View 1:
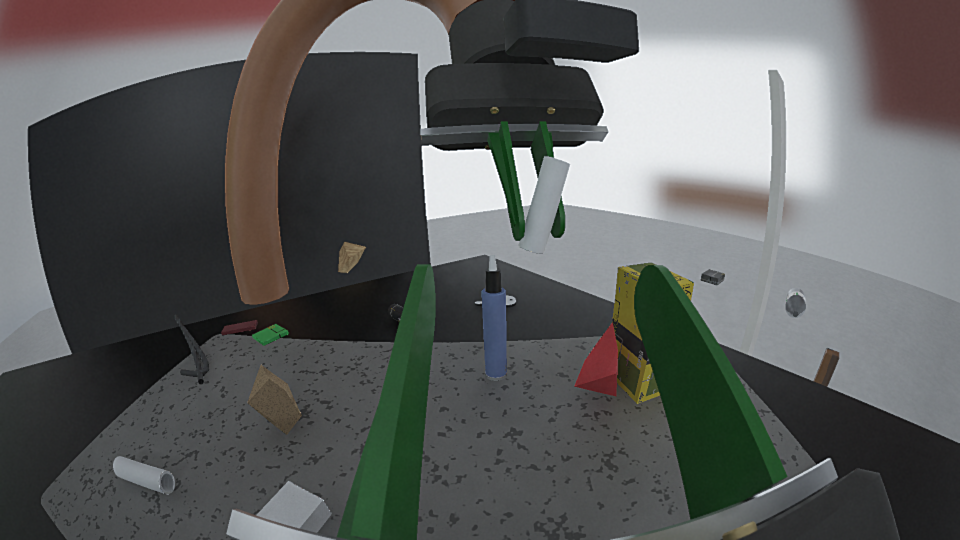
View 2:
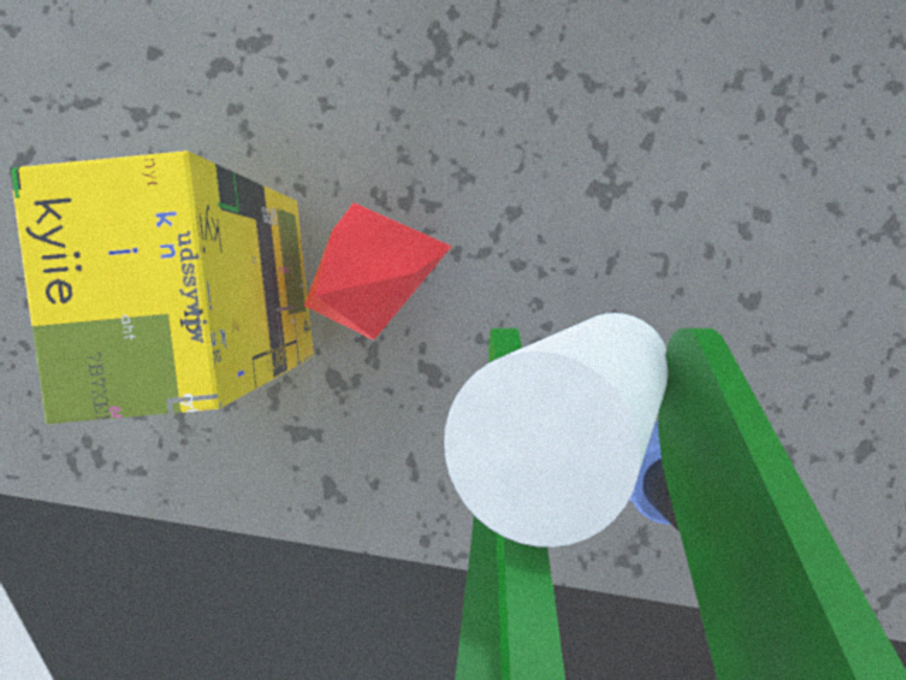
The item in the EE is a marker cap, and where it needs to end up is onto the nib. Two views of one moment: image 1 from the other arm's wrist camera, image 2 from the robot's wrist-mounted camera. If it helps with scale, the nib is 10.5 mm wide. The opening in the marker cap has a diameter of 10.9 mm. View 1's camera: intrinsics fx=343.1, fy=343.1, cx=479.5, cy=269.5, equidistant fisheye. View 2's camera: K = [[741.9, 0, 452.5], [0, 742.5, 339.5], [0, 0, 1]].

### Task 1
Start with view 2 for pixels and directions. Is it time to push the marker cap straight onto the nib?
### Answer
No. Tilt the marker cap's back end 18 deg to the right, pivoting on its leading end. Move the marker cap 17.4 mm to the right and 25.5 mm toward the bottom of the picture. Then slide it straight on.
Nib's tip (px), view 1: [492, 255]
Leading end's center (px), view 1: [530, 249]
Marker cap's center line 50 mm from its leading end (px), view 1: [557, 160]
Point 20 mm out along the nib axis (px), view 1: [491, 223]
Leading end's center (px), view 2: [614, 366]
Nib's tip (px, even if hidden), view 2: [714, 526]
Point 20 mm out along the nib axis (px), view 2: [768, 580]
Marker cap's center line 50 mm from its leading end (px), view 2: [538, 449]
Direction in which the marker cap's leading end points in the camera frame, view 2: [0.32, -0.09, 0.94]
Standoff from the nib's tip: 8.9 mm
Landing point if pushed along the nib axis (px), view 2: [602, 358]
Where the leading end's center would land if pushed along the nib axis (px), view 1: [531, 265]
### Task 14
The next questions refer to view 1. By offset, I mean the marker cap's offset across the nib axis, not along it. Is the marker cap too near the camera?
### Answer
Yes
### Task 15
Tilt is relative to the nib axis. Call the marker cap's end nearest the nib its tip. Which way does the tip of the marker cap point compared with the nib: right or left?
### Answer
Left
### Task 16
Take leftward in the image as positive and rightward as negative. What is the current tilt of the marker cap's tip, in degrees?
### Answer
17°
